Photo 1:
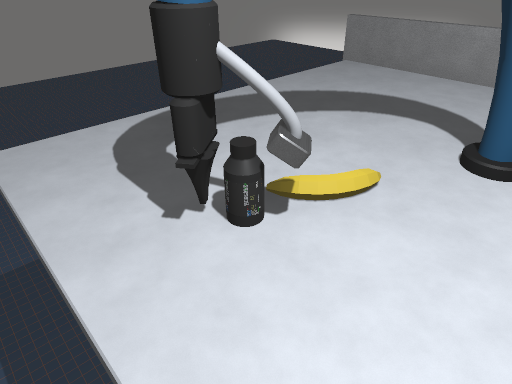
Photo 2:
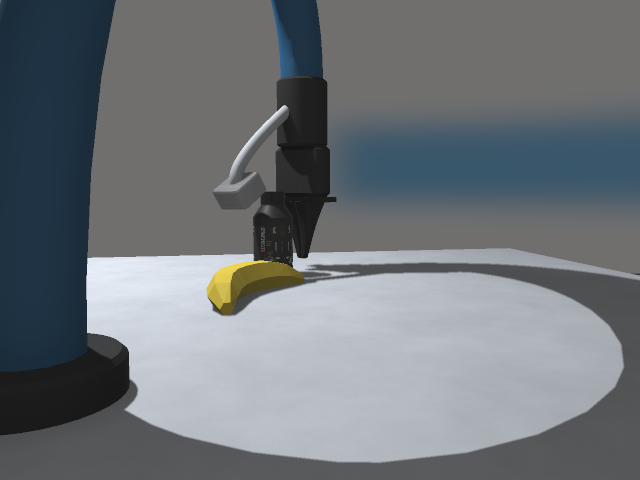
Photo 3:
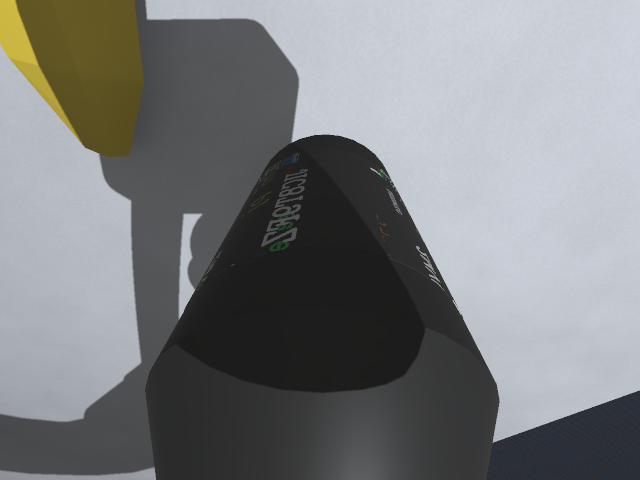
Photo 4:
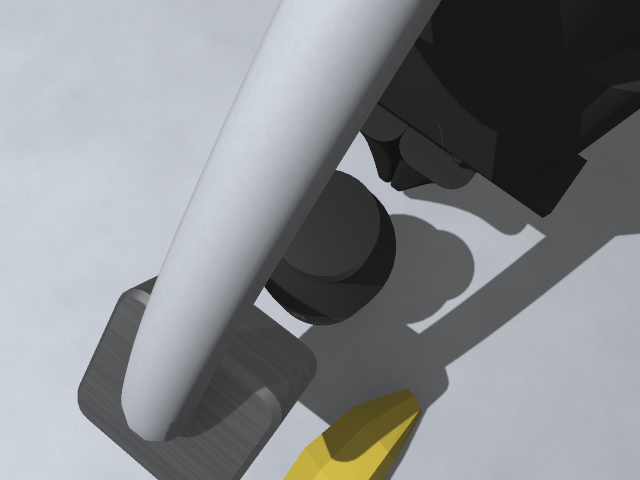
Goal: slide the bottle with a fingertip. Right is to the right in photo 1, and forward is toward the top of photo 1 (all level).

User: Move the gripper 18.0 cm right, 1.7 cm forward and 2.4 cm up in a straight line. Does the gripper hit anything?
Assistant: Yes
